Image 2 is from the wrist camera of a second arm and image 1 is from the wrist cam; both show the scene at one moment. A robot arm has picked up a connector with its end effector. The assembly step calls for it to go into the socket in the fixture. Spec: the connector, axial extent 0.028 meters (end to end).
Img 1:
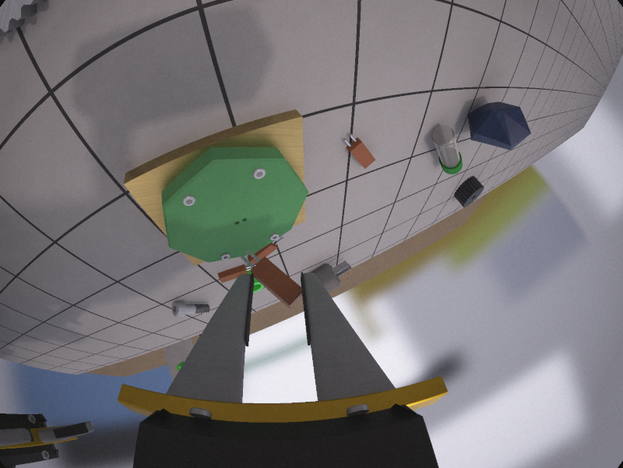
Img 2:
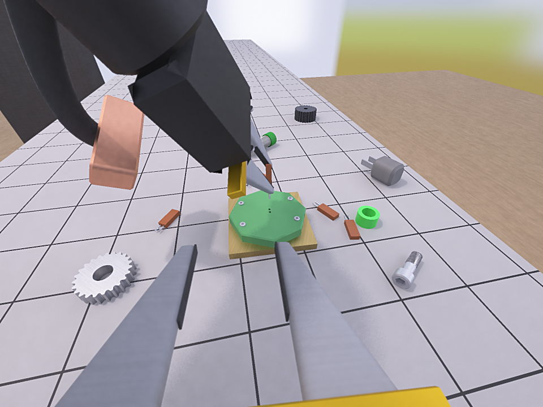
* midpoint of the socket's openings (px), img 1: (240, 221)
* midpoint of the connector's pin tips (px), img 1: (245, 253)
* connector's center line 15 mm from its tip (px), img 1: (271, 277)
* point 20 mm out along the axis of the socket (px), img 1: (254, 260)
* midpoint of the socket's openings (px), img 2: (269, 210)
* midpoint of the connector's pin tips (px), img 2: (269, 198)
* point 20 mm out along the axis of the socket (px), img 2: (269, 192)
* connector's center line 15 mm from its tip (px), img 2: (268, 180)
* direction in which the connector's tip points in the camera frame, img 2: [0.03, 0.97, 0.26]
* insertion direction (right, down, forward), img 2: [0.01, 0.77, 0.64]
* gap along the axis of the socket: 15.9 mm
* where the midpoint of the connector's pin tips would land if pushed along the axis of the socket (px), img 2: (269, 212)
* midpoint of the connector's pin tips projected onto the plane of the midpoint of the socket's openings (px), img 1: (234, 223)
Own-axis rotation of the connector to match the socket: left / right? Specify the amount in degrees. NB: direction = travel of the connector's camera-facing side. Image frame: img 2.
Can't tell exactly from this view: probably between 18° left and 17° right. A closer look or another angle would help.
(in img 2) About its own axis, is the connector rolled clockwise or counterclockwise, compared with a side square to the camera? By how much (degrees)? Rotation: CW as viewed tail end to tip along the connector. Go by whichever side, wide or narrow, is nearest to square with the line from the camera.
Unclear from this view: probably between 45° clockwise and 17° counterclockwise. A closer look or another angle would help.
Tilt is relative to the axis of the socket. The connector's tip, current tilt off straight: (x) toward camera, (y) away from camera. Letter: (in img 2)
x
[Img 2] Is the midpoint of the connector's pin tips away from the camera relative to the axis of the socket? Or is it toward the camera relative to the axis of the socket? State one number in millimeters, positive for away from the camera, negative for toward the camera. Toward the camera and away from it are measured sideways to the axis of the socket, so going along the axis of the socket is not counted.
-2.8
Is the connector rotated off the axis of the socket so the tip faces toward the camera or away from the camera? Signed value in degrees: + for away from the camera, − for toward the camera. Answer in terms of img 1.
-1
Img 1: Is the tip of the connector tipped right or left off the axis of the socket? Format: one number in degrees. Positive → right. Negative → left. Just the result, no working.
-25
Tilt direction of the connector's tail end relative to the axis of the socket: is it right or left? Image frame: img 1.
right
